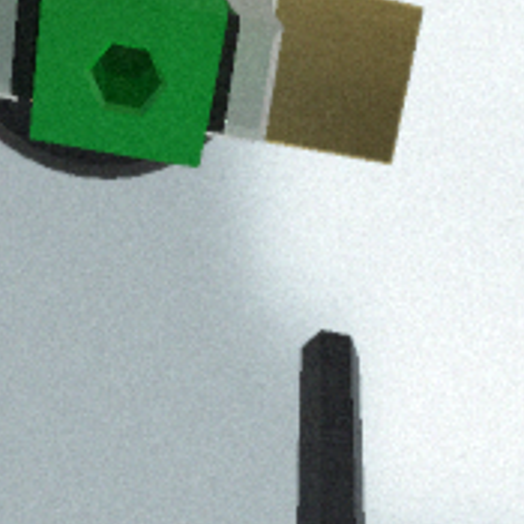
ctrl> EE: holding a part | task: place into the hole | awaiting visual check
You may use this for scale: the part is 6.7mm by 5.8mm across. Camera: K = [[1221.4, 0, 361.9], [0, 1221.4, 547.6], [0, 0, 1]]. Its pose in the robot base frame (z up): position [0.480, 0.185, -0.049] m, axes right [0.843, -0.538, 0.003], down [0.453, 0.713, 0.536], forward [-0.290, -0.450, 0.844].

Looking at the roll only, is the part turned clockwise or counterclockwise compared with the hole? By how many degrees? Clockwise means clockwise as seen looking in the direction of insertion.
counterclockwise, 1°
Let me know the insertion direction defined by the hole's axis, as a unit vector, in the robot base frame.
[-0.64, -0.74, 0.20]
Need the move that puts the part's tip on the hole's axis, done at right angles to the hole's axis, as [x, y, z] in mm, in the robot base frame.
[-17.0, 8.4, -23.1]
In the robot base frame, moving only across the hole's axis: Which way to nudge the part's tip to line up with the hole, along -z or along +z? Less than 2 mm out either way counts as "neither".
-z
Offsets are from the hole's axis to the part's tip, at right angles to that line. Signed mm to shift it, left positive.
18 mm
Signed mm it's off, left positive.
-18 mm
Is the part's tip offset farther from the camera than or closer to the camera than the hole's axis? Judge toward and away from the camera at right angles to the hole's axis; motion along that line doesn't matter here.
farther
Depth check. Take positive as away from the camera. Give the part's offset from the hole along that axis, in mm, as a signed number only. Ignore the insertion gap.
+24
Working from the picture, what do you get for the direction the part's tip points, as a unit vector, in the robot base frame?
[-0.55, -0.81, 0.20]
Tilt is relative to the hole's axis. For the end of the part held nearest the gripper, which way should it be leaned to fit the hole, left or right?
right
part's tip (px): (330, 351)
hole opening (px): (126, 79)
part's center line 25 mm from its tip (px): (331, 508)
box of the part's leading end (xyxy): [301, 328, 358, 373]
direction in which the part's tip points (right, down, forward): [-0.02, -0.72, 0.69]
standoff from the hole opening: 20 mm
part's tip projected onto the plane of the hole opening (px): (310, 252)
